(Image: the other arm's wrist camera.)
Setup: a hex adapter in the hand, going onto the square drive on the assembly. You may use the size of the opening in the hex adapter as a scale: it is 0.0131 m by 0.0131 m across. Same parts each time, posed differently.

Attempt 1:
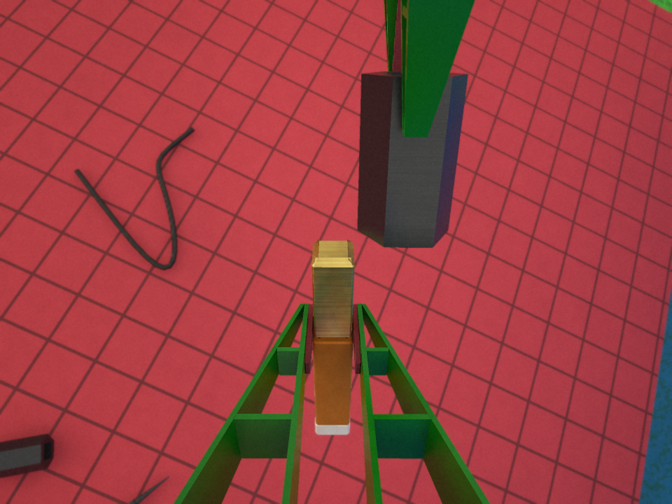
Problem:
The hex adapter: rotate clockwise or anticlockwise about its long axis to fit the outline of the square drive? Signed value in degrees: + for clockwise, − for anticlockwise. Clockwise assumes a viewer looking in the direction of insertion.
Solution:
-1
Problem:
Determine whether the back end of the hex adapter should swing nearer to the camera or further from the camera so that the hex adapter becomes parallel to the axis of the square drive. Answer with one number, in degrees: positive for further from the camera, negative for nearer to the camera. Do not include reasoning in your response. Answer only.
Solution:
-10
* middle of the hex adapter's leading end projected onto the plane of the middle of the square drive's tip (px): (400, 246)

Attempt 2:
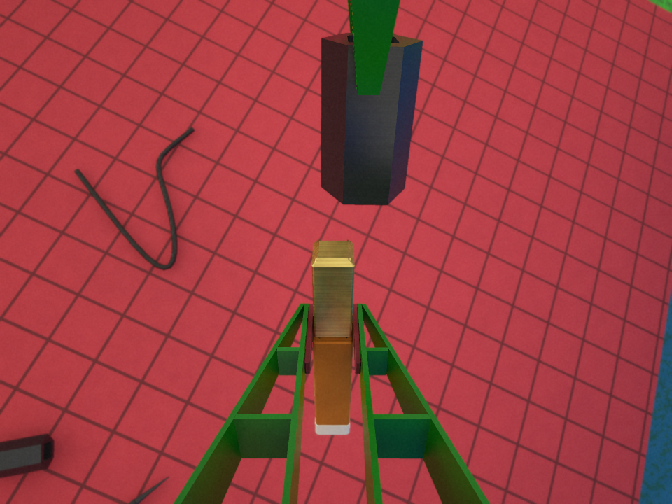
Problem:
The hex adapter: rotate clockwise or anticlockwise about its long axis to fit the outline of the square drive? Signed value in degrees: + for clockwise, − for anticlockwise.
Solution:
0
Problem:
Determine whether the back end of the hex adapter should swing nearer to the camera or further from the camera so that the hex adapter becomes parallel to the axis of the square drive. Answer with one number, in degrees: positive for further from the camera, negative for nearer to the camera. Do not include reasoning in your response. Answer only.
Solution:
-2
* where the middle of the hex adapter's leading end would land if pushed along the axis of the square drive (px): (361, 217)

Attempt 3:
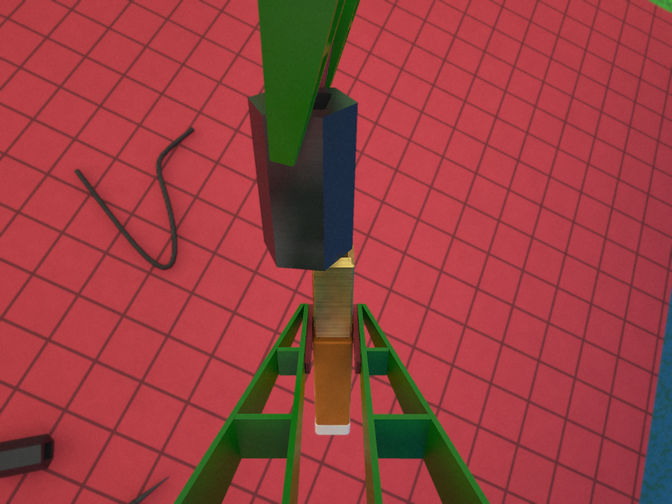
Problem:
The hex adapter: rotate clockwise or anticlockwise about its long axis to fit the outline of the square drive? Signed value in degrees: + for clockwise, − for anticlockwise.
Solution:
-7
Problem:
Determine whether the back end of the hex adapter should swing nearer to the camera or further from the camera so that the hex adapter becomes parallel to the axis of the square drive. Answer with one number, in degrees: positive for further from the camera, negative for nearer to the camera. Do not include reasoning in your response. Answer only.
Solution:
0
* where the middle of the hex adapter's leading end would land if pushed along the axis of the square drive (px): (307, 248)
